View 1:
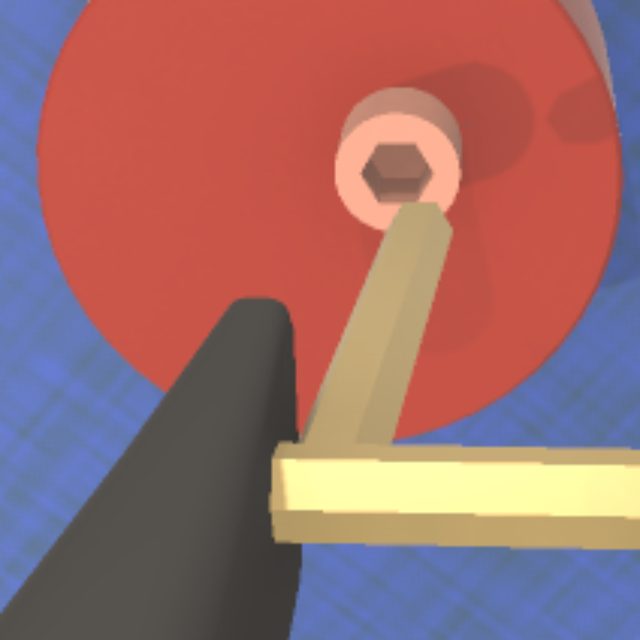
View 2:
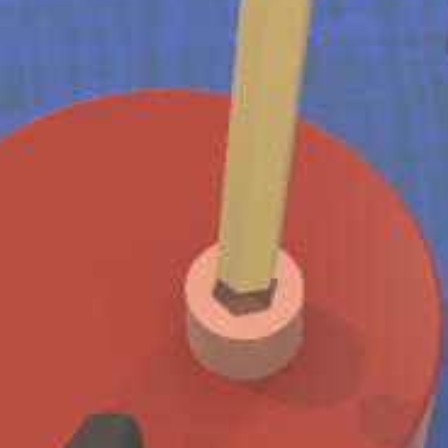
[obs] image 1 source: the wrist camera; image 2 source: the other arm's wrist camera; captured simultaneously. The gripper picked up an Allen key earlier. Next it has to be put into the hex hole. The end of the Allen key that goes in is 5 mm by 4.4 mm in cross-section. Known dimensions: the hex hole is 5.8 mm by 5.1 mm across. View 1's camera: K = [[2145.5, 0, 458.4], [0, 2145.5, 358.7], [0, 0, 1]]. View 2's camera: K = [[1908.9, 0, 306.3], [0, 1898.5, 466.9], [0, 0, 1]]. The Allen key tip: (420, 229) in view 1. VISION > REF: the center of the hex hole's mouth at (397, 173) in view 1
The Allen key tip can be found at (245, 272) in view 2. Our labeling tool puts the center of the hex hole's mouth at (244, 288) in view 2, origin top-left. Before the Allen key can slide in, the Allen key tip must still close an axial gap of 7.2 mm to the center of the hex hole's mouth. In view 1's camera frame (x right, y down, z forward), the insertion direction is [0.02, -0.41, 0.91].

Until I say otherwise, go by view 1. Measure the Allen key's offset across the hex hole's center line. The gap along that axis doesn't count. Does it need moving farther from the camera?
No.
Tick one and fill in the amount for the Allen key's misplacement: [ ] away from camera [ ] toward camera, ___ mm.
Away from camera, 1.6 mm
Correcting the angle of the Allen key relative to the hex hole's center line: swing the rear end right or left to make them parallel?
right
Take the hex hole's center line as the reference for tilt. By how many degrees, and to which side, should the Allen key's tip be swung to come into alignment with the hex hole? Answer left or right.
3.3 degrees, left
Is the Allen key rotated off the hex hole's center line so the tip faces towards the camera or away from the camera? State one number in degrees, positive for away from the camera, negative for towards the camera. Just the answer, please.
7.3
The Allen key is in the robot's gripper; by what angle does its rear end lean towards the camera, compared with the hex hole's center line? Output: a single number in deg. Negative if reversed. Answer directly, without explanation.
7.3
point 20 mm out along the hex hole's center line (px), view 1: (383, 267)
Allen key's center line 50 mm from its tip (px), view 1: (346, 437)
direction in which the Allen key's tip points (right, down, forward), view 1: [0.06, -0.28, 0.96]
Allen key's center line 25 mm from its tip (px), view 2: (271, 46)
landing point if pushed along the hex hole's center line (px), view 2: (245, 317)
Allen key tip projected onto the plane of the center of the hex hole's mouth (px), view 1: (423, 196)
